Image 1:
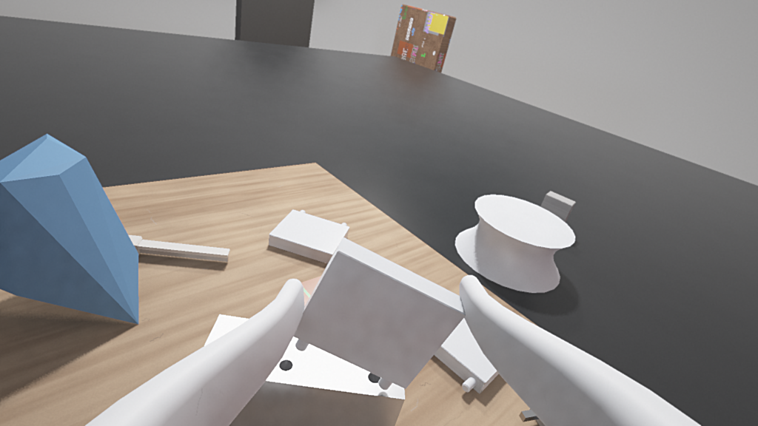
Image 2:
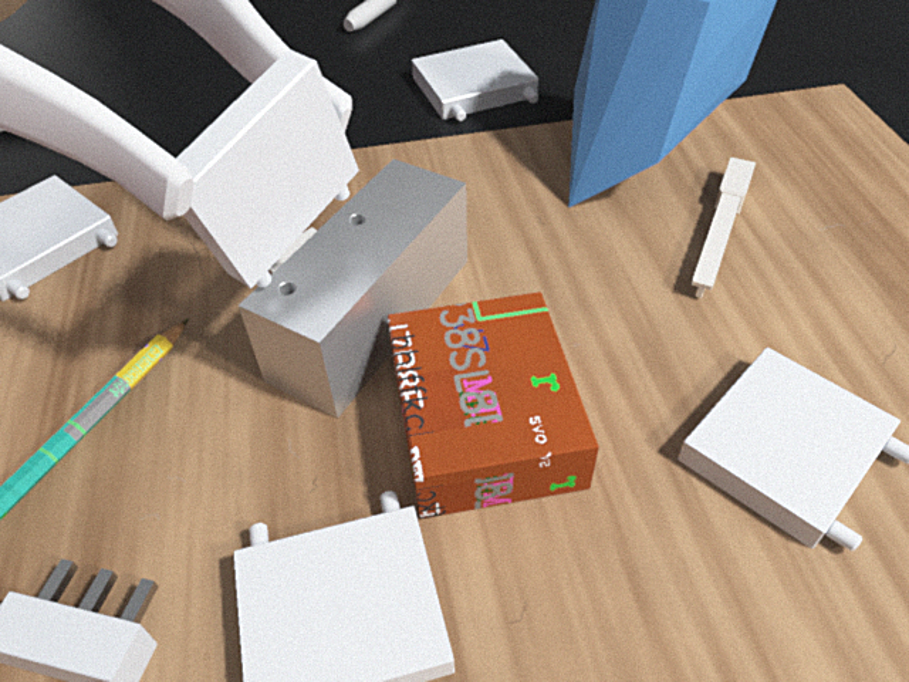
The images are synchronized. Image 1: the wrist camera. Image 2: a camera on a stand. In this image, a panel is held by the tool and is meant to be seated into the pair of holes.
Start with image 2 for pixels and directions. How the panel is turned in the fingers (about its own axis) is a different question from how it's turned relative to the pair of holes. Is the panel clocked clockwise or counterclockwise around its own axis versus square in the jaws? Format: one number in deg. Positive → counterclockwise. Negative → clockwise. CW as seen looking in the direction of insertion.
-7
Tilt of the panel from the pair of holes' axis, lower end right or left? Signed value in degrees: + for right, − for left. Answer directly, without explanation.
10
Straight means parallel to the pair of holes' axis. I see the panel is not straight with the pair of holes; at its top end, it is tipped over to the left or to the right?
It is tipped to the left.
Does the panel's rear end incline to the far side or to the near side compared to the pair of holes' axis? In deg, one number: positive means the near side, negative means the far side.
11
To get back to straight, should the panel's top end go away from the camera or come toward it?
Away
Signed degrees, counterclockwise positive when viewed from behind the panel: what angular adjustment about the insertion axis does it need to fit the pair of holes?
+7
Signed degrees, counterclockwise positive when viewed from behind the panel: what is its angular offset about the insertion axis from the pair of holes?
-7
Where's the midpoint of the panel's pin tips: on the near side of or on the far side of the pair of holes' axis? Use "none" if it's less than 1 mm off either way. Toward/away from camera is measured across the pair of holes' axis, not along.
none
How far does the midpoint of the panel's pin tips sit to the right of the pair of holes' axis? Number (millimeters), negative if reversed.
-5
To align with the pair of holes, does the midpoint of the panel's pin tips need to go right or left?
right
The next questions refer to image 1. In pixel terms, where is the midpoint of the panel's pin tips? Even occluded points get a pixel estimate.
(342, 366)
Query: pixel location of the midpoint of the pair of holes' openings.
(330, 371)
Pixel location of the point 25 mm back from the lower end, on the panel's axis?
(370, 325)
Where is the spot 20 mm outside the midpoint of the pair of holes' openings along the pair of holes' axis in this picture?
(338, 337)
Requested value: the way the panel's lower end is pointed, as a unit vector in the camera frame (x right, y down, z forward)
[-0.46, 0.78, 0.42]
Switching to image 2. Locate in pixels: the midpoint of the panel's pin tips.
(304, 237)
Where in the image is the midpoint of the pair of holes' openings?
(323, 252)
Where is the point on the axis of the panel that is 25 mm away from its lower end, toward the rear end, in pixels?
(275, 185)
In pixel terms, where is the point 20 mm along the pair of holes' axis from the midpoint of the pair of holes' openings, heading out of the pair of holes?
(313, 201)
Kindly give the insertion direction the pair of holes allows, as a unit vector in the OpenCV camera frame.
[0.03, 0.66, 0.75]
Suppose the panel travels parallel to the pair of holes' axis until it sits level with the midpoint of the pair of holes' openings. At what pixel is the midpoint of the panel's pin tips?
(308, 256)
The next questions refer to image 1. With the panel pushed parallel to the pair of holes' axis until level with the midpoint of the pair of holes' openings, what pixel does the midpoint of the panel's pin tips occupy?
(338, 379)
